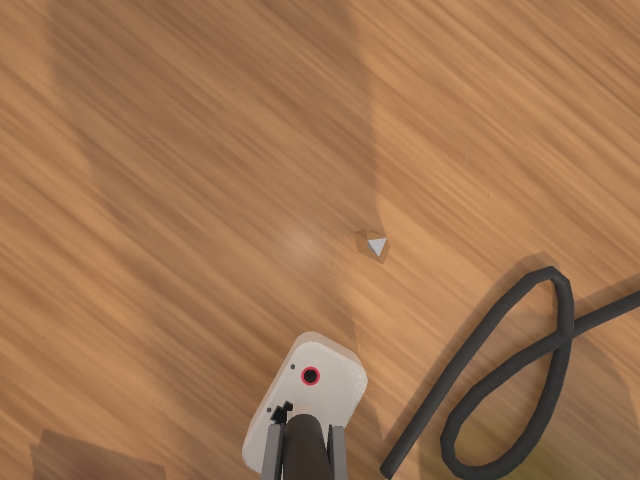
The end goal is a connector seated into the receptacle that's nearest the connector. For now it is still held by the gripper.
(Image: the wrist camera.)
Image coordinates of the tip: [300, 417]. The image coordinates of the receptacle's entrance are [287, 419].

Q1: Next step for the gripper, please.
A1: Swing the connector's back end 3° to the left and 3° further from the camera, pivoting on its tip. Turn it 27° clockwise, as seen from its back end. Move the connector 5 mm to the left and 3 mm further from the camera. Then slide it straight in.

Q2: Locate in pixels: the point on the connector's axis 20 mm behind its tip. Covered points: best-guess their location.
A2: [303, 447]

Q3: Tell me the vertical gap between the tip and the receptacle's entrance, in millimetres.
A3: 4 mm

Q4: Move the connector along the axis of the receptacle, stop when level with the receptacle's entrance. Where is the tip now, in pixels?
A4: [300, 412]
